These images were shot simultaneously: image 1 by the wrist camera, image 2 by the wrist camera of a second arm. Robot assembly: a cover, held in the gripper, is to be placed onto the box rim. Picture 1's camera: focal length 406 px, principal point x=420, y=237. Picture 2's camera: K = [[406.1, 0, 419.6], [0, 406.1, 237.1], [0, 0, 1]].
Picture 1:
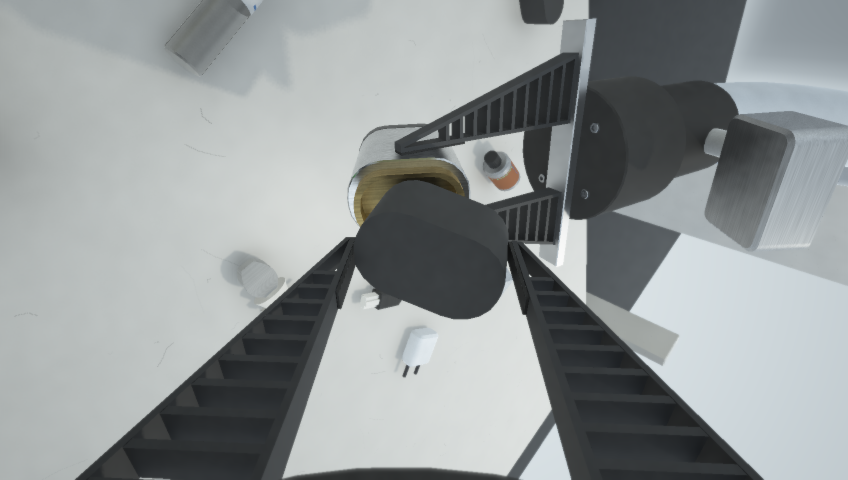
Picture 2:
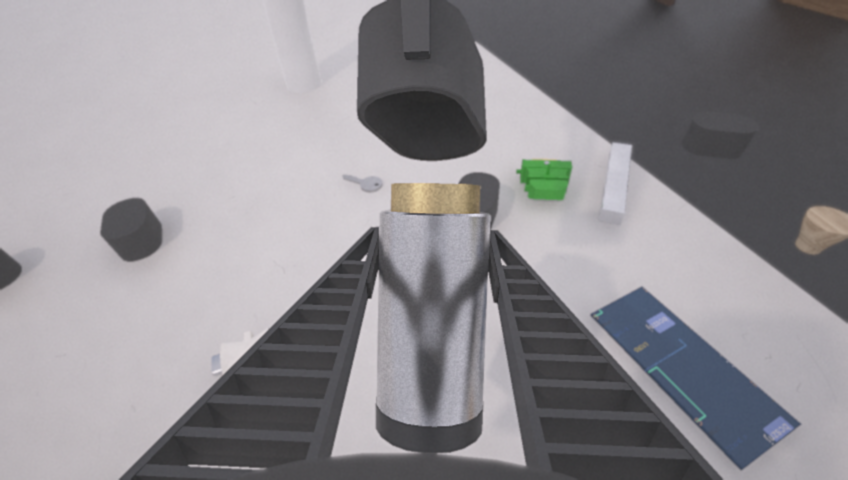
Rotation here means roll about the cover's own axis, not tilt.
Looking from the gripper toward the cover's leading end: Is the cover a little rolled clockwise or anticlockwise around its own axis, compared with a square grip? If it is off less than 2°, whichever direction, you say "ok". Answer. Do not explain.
clockwise
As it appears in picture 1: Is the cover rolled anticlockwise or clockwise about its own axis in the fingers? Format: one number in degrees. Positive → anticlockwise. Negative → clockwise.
-17
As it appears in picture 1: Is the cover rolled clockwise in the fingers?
yes
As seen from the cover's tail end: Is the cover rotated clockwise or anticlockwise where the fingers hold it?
clockwise
